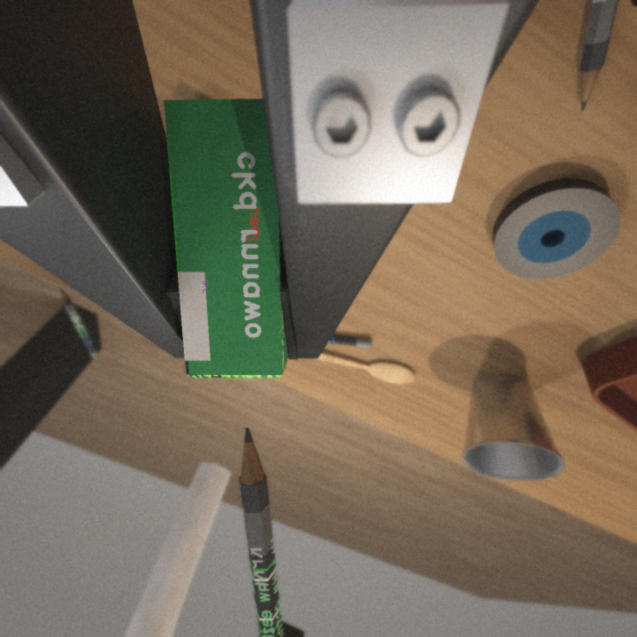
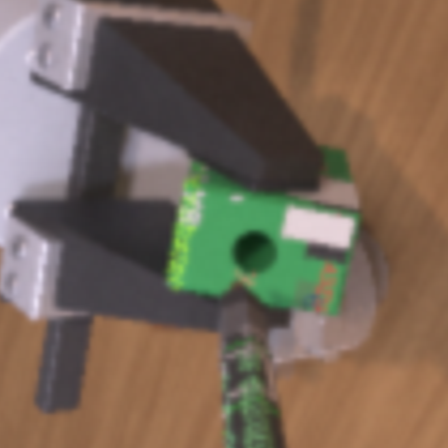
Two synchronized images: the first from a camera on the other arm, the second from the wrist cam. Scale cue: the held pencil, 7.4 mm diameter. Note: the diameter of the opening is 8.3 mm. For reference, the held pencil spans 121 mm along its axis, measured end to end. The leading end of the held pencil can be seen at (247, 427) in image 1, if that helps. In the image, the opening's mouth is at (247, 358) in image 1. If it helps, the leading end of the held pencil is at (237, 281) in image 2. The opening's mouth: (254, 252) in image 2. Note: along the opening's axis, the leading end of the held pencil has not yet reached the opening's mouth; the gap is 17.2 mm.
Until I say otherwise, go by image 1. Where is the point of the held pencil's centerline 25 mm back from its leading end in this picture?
(256, 511)
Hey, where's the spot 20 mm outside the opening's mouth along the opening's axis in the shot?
(250, 432)
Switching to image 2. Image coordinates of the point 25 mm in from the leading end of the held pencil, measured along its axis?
(242, 328)
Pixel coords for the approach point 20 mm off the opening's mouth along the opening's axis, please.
(253, 288)
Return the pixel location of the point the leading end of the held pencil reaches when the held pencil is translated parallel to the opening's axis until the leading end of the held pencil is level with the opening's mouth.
(239, 250)
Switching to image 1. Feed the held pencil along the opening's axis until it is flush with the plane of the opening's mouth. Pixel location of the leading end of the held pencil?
(244, 362)
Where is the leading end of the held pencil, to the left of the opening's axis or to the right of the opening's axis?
left
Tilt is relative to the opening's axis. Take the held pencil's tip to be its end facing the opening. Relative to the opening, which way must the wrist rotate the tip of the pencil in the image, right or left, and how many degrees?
Right, 3 degrees
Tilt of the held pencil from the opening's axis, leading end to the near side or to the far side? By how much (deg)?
near side, 2°
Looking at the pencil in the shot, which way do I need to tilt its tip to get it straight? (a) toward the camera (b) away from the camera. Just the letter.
b
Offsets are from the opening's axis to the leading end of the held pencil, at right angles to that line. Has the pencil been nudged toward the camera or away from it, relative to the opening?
Toward it
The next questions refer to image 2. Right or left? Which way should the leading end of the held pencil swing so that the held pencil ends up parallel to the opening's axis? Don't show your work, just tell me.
right
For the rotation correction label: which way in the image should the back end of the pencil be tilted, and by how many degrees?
Left, 3°
